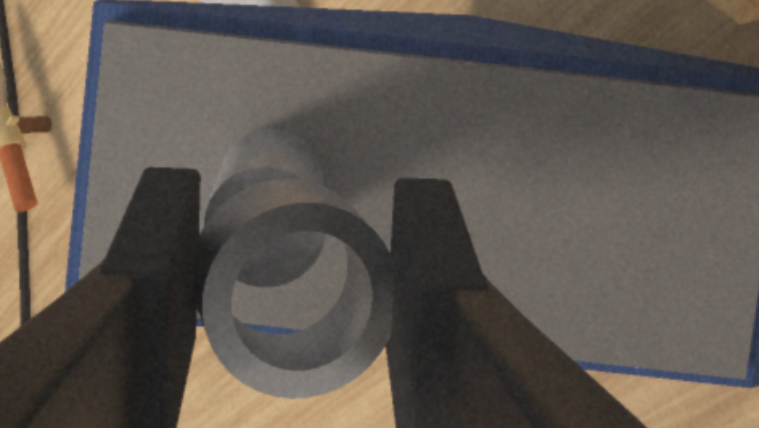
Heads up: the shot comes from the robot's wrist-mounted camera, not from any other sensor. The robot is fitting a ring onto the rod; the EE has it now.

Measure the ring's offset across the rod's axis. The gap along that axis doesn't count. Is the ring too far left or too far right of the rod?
right

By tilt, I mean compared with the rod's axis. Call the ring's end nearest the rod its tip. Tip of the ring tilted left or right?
Left

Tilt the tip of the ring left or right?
Right

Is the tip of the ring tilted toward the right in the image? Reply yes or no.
no

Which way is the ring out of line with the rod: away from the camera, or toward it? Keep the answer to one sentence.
It is out of line away from the camera.

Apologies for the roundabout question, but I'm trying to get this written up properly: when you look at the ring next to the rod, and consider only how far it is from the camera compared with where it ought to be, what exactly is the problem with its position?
It's too far from the camera

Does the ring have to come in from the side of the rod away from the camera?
Yes
